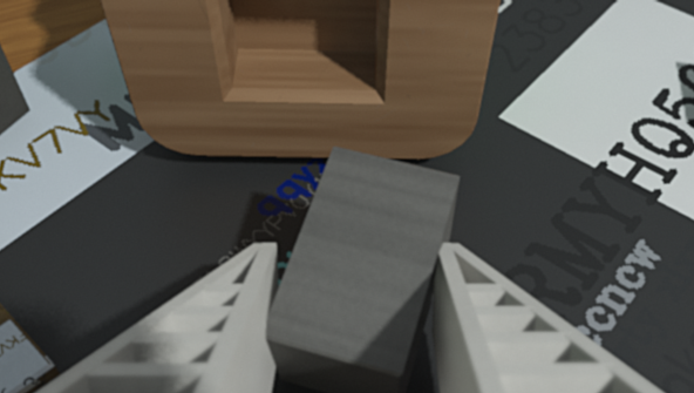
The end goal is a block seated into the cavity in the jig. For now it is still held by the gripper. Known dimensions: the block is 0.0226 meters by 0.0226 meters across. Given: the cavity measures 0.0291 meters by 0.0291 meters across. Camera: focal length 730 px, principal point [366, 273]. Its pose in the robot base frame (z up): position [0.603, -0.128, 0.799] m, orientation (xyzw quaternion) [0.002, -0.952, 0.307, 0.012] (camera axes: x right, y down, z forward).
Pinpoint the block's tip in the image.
[395, 193]
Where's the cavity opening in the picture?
[299, 34]
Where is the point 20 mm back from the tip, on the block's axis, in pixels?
[364, 288]
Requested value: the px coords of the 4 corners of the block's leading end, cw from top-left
[336, 146], [457, 175], [448, 235], [343, 209]
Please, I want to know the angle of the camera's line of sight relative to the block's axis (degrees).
60
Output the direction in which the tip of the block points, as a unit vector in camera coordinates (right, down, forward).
[0.29, -0.87, 0.40]
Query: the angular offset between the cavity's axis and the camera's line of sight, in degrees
36
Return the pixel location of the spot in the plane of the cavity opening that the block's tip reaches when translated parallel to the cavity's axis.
[393, 106]
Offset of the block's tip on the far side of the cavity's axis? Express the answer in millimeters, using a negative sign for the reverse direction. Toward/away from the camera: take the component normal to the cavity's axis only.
+16.9
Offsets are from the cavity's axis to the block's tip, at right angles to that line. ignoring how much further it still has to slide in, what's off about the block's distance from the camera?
it's too far
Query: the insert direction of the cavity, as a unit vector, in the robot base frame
[0.00, -1.00, 0.00]
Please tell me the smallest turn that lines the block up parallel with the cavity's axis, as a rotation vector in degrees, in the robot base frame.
[11, 0, 17]
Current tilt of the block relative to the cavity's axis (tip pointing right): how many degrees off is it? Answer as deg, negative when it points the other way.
+16
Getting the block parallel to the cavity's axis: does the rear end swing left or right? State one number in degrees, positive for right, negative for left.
+16
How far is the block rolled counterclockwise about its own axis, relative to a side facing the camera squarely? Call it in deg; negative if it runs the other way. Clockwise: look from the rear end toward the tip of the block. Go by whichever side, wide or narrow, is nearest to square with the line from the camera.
+9
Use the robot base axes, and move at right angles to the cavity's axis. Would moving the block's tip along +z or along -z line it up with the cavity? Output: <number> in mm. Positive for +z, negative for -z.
+17.1
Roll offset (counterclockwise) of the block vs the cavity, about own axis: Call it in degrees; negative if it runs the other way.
+1
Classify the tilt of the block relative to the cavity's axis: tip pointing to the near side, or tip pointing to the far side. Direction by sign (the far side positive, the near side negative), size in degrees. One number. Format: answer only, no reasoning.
-12
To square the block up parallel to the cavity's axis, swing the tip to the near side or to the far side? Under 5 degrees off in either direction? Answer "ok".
far side
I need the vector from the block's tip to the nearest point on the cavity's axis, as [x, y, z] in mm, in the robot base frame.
[18.2, -0.1, 17.1]
